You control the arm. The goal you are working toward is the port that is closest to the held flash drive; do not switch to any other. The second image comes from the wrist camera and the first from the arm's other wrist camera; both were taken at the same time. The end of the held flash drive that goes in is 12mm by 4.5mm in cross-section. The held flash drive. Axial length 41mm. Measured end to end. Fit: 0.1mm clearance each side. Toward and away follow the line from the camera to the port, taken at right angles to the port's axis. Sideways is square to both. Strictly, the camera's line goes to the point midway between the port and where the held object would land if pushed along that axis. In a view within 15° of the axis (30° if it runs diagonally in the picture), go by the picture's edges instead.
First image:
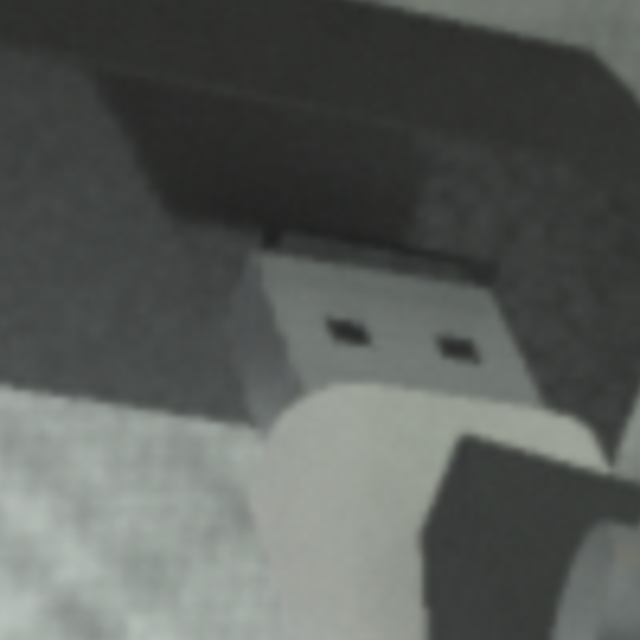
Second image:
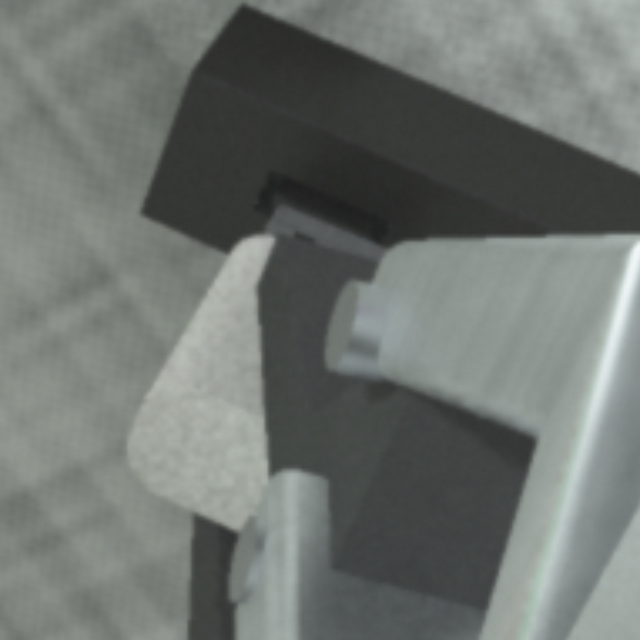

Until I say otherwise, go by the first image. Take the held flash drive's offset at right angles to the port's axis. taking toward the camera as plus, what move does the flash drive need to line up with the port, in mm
-1.9 mm
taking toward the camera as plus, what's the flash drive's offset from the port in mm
+1.9 mm
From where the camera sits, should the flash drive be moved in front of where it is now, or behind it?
behind
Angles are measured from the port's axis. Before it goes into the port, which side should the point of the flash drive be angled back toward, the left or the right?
It should be angled back toward the left.
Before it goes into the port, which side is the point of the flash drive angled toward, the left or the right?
It's angled toward the right.
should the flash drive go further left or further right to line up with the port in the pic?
further right
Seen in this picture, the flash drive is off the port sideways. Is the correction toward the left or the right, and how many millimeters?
Toward the right, 1.1 mm
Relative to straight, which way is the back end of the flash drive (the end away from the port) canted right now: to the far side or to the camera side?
Far side
